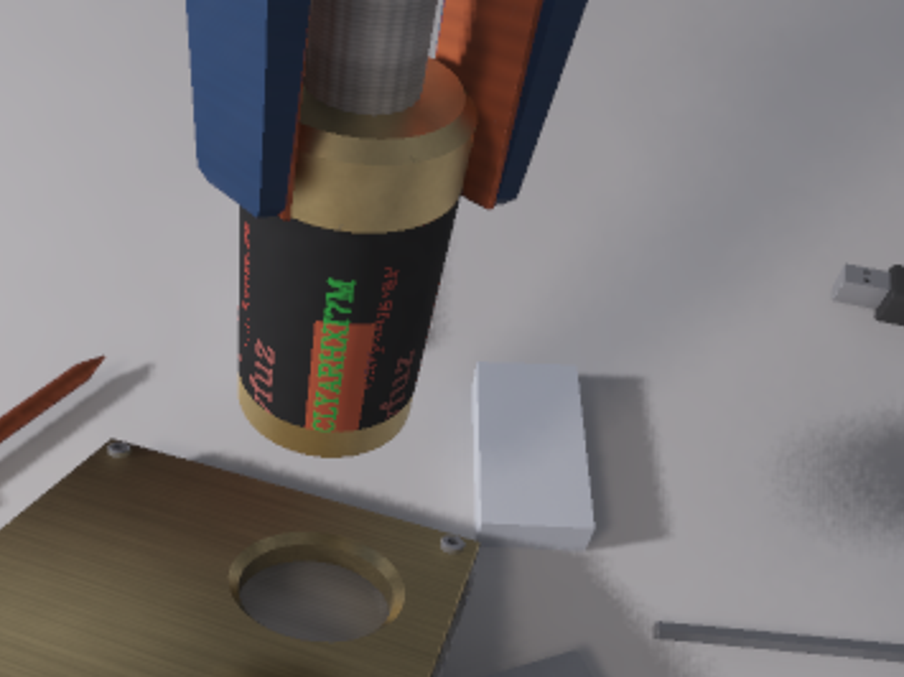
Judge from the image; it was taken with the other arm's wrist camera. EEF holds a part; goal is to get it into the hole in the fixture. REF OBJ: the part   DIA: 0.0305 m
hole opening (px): [317, 582]
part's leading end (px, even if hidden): [323, 403]
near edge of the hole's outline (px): [311, 633]
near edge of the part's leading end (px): [316, 456]
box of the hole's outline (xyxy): [238, 537, 394, 634]
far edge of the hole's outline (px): [322, 537]
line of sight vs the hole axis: 52°
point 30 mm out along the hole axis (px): [334, 450]
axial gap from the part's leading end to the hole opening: 36.2 mm
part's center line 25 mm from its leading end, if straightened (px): [340, 259]
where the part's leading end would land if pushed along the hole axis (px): [304, 565]

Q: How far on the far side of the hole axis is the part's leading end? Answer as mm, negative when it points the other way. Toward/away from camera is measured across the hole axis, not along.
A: 5.3

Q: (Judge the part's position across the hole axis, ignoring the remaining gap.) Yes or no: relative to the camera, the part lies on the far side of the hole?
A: Yes

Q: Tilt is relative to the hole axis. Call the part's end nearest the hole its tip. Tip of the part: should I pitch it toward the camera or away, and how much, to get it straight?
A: Toward, 16°

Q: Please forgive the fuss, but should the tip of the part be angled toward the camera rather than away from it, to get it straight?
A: Yes
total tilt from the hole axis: 16°
